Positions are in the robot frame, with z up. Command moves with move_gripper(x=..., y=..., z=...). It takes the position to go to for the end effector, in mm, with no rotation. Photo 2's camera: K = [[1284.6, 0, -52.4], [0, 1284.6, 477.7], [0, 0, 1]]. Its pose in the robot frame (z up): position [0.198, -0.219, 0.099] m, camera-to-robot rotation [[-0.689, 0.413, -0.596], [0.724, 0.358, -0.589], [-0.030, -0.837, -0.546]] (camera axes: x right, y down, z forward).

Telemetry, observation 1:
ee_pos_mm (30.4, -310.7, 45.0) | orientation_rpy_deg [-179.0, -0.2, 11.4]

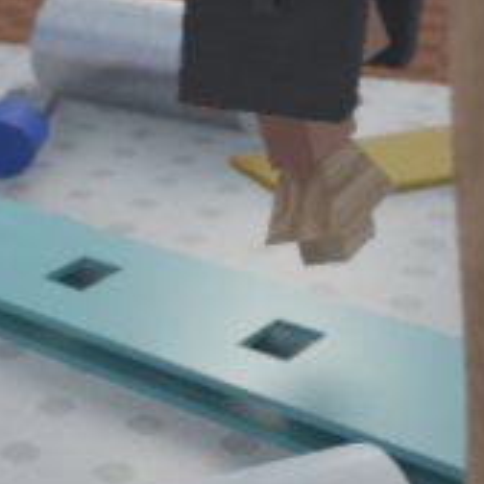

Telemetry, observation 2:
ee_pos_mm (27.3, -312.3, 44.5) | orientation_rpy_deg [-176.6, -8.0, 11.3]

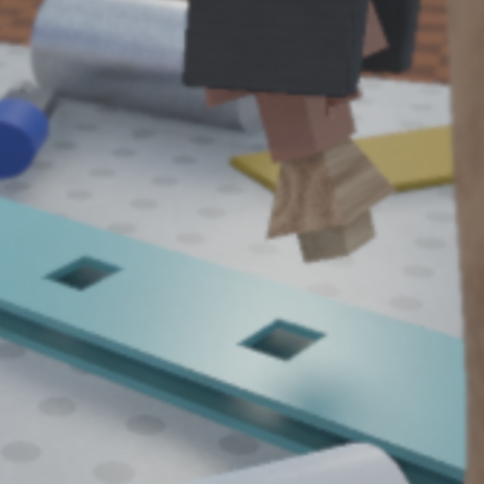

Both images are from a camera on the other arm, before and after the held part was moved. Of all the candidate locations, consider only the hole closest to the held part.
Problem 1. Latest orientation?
[-176.6, -8.0, 11.3]
